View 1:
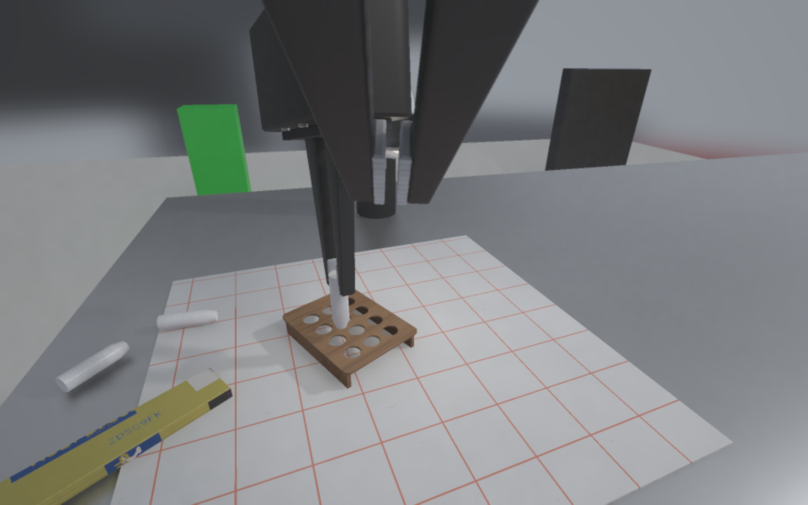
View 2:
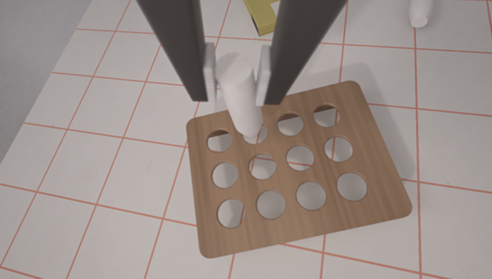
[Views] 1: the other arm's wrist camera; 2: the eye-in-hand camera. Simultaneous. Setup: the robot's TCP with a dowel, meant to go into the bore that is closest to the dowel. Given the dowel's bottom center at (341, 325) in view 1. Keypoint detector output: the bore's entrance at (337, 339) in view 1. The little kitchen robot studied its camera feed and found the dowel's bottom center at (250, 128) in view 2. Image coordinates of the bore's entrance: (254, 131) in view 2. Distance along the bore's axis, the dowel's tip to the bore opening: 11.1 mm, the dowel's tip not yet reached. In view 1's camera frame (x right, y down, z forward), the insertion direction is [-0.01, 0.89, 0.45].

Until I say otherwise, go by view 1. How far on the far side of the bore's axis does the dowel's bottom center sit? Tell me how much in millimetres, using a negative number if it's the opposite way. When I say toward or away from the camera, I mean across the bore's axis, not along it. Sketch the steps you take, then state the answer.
View 1: bottom at (341, 325), bore at (337, 339)
View 2: bottom at (250, 128), bore at (254, 131)
Let g be the gap along the axis, d the offset away from view 1's camera, and s the offset to the right in view 1
s ≈ 3.6 mm
In view 1 it looks 9.2 mm out along the axis: 0.78 g + 0.63 d - 0.01 s = 9.2
In view 2 it looks 1.7 mm out along the axis: 0.44 g - 0.51 d - 0.74 s = 1.7
Solving: g = 11.1 mm, d = 1.0 mm
So: 1.0
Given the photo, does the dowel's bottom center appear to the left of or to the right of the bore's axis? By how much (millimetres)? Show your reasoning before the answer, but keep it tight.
Bottom at (341, 325), bore at (337, 339)
Gap along the axis ≈ 11.1 mm
Pushed straight in, it lands at (342, 338)
Its miss has a component of 5.2 px right
Scale that way ≈ 1.44 px/mm
Offset = 5.2 / 1.44 = 3.6 mm
So: 3.6 mm right
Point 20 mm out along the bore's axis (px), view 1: (335, 316)
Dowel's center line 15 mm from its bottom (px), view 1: (340, 307)
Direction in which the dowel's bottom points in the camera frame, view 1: [-0.01, 0.89, 0.45]
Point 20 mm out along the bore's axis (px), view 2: (248, 110)
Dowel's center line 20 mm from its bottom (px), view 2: (243, 105)
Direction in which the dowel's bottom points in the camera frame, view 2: [0.14, 0.40, 0.91]
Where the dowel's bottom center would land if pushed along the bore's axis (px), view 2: (253, 139)
